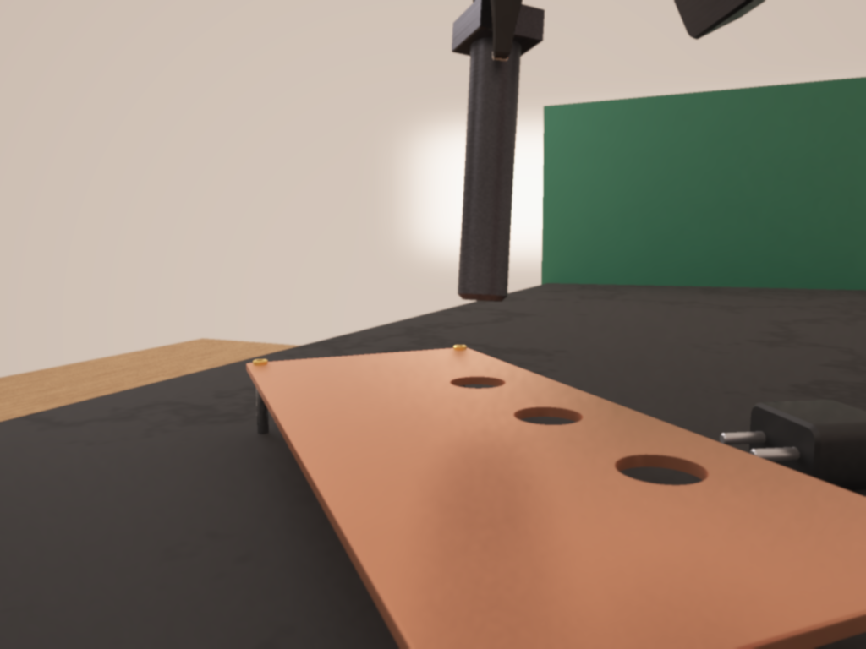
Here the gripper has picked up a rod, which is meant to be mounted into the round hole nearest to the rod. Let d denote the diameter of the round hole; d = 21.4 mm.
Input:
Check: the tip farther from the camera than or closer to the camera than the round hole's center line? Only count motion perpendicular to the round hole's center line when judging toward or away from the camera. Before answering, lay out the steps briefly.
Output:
Tip at [482, 300], round hole at [477, 382]
Gap along the axis ≈ 32.2 mm
Pushed straight in, it lands at [481, 384]
Its miss has a component of 2.7 px closer to the camera
Scale that way ≈ 0.57 px/mm
Offset = 2.7 / 0.57 = 4.7 mm
Answer: closer
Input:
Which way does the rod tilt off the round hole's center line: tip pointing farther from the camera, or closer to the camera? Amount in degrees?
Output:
7 degrees closer
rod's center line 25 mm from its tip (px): [485, 233]
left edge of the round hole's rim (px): [450, 382]
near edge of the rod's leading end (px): [482, 300]
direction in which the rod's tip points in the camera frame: [-0.05, 1.00, 0.02]
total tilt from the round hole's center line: 8 degrees
